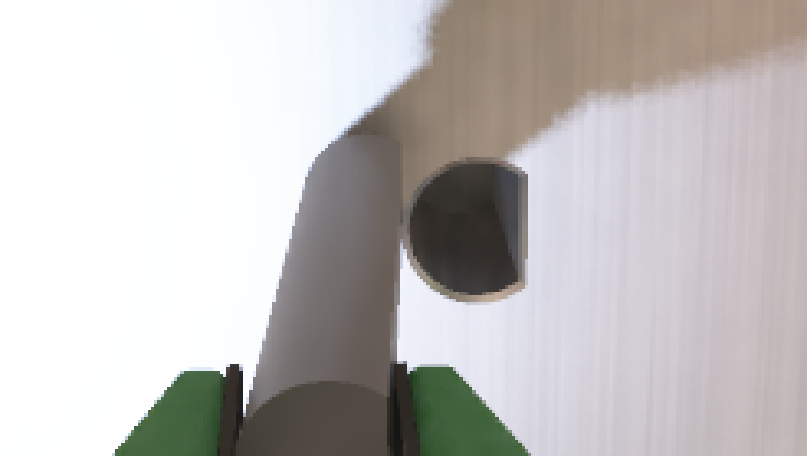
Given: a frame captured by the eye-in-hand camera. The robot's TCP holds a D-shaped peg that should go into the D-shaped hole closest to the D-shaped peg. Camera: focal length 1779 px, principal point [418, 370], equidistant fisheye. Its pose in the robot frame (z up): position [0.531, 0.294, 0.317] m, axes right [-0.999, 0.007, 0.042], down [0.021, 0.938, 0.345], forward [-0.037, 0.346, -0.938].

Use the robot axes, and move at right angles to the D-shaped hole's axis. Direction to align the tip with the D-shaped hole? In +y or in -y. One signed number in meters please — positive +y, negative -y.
0.006
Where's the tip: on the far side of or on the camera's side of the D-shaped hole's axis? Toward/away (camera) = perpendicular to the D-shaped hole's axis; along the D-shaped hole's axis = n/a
Camera's side
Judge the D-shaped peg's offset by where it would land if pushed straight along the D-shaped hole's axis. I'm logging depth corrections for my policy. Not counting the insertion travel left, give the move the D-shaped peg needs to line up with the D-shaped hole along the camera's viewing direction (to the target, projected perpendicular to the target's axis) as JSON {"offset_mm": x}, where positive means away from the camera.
{"offset_mm": 8}
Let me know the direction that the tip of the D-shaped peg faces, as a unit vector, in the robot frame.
[-0.05, 0.00, -1.00]
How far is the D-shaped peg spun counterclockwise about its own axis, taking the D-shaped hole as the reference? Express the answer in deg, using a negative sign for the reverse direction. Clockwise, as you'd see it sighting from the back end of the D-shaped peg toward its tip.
-1
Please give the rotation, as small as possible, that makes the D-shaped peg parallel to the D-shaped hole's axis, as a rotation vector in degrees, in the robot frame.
[0, -3, 0]
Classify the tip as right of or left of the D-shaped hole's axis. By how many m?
0.015 m left
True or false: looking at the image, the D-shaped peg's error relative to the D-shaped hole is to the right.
False
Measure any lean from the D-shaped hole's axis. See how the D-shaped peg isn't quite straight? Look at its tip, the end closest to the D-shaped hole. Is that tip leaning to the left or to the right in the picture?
Right
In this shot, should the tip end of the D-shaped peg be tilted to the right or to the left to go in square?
It should be tilted to the left.
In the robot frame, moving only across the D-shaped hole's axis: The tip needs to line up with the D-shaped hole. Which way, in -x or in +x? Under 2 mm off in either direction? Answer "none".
-x
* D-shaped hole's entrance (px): [478, 231]
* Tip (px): [366, 194]
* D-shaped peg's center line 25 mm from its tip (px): [359, 244]
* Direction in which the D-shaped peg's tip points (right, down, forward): [0.00, -0.35, 0.94]
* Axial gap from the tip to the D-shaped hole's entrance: 0.001 m
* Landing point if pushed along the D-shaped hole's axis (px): [366, 193]
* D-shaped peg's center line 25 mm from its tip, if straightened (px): [368, 243]
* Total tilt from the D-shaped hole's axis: 3 degrees
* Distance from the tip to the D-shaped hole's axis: 0.017 m
